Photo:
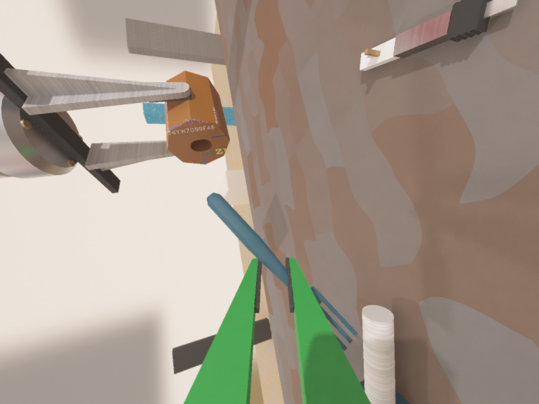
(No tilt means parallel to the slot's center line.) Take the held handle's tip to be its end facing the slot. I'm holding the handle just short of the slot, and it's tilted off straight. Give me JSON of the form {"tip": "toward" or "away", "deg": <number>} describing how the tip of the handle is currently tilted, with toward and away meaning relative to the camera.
{"tip": "toward", "deg": 9}

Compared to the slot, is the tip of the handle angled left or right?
Left.

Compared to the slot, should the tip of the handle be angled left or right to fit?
Right.

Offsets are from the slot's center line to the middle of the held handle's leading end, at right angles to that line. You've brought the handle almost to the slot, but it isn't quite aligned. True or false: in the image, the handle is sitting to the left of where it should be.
False

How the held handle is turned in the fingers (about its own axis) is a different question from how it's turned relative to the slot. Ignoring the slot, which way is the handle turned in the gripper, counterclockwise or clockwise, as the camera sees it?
It's turned clockwise in the gripper.

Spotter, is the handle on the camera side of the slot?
No

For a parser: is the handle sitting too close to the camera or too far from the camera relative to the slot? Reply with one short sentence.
It is too far from the camera.

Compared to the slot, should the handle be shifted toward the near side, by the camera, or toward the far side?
Toward the near side, 19.2 mm.
